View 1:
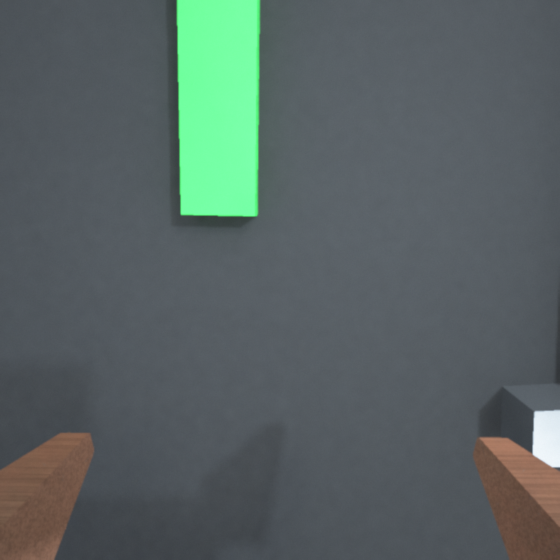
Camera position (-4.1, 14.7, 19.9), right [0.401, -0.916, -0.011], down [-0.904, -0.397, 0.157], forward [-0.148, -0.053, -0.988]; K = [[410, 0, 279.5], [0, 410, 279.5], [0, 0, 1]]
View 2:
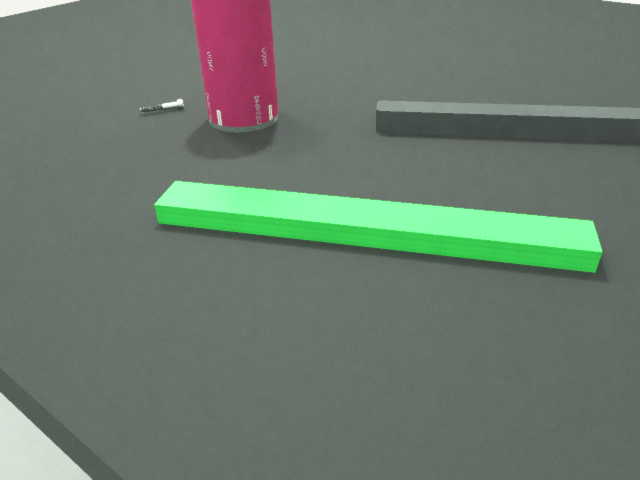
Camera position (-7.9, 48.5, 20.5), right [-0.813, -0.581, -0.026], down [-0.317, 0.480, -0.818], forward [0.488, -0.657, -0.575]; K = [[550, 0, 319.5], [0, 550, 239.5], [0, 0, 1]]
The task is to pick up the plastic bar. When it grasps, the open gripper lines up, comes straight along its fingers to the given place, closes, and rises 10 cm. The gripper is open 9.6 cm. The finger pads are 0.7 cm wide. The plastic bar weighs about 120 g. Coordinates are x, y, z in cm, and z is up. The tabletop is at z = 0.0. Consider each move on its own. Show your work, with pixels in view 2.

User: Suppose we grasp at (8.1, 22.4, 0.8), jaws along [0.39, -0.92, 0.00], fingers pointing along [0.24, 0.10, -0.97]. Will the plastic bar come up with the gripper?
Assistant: Open fingertips: (346, 260) and (370, 182)
Their height above the table: 0.8 cm
Way in: clear.
The fingers overlap it by 0.9 cm from their tips.
Width at the pads: 3.2 cm
Once gripped, the pads press on it head-on.
Weight: about 120 g
Center of mass: (364, 222)
The pads can hold that.
Answer: Yes.

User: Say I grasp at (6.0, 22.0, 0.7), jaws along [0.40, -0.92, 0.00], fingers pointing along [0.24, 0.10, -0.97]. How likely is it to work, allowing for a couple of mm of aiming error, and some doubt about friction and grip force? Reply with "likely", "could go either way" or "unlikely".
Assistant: Open fingertips: (380, 270) and (397, 188)
Their height above the table: 0.7 cm
Way in: clear.
The fingers overlap it by 0.9 cm from their tips.
Width at the pads: 3.2 cm
Once gripped, the pads press on it head-on.
Weight: about 120 g
Center of mass: (364, 222)
The pads can hold that.
Answer: likely

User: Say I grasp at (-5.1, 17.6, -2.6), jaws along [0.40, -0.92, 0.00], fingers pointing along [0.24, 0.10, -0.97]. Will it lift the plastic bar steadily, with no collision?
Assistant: Open fingertips: (588, 343) and (564, 246)
Their height above the table: -2.6 cm
Way in: a finger hits the table at (588, 216).
Answer: No

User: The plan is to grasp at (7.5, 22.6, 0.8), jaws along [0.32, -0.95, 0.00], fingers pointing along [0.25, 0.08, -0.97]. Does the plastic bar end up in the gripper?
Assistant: Open fingertips: (346, 265) and (380, 186)
Their height above the table: 0.8 cm
Way in: clear.
The fingers overlap it by 0.8 cm from their tips.
Width at the pads: 3.3 cm
Once gripped, the pads press on it head-on.
Weight: about 120 g
Center of mass: (364, 222)
The pads can hold that.
Answer: Yes

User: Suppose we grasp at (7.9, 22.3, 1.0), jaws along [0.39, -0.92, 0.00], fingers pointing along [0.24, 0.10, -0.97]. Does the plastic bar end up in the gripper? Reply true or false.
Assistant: Open fingertips: (350, 258) and (373, 180)
Their height above the table: 1.0 cm
Way in: clear.
The fingers overlap it by 0.6 cm from their tips.
Width at the pads: 3.2 cm
Once gripped, the pads press on it head-on.
Weight: about 120 g
Center of mass: (364, 222)
The pads can hold that.
Answer: true
